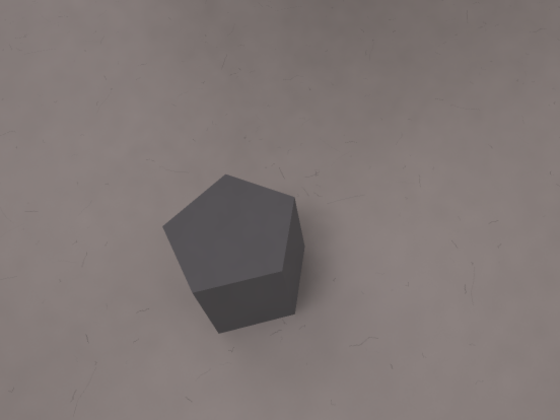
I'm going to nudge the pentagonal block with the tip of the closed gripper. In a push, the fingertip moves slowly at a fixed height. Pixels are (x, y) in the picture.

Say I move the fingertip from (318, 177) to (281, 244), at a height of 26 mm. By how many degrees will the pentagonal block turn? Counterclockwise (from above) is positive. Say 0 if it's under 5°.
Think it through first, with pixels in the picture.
In the picture, it goes mostly down.
The center of mass is at (242, 254). Projected to the push's height, it's at (240, 249).
The push's line passes right of the center of mass.
Pushing down, right of the center of mass, turns it clockwise.
Answer: -19
